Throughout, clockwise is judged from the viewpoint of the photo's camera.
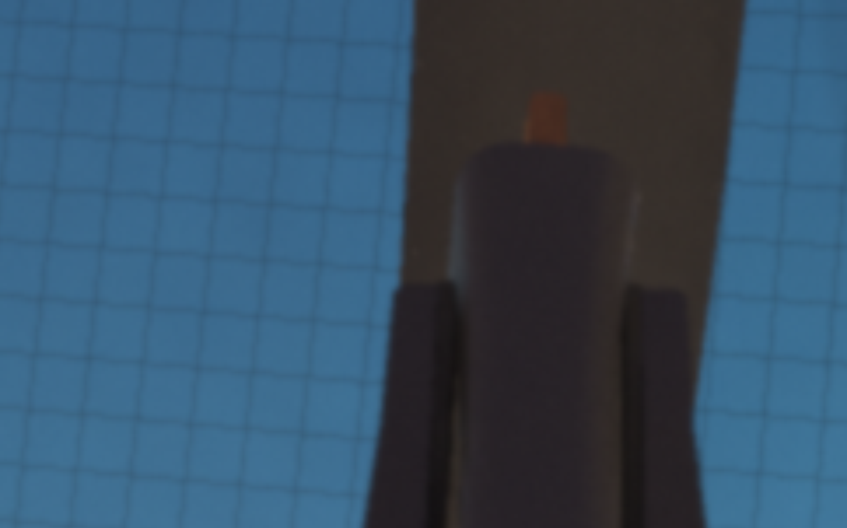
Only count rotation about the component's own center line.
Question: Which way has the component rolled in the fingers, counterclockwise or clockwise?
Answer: Clockwise
